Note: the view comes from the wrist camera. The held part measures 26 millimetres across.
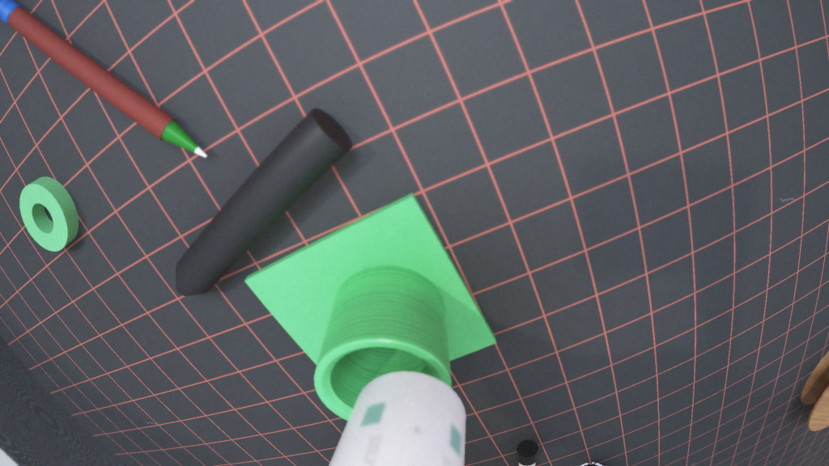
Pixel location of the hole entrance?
[382, 390]

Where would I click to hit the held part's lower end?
[410, 416]

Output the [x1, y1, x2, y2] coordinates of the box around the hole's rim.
[329, 352, 436, 422]

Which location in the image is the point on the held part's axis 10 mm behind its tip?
[404, 443]

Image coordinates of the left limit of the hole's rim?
[329, 386]

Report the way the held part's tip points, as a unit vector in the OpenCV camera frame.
[0.12, -0.22, 0.97]

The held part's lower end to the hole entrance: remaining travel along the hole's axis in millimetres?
11.4 mm

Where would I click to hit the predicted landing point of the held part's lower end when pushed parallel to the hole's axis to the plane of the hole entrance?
[410, 381]

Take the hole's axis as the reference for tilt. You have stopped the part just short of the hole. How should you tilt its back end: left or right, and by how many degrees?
Right, 7°

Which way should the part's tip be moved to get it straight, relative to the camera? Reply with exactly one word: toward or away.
toward

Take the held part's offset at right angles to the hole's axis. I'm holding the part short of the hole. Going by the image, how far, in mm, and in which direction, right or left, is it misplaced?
7.2 mm, right

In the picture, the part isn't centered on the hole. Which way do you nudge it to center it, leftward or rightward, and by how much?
Leftward, 7.2 mm

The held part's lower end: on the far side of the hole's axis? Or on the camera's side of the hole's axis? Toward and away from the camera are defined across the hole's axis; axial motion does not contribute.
Camera's side

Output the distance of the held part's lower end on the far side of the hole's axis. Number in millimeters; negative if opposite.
-4.1
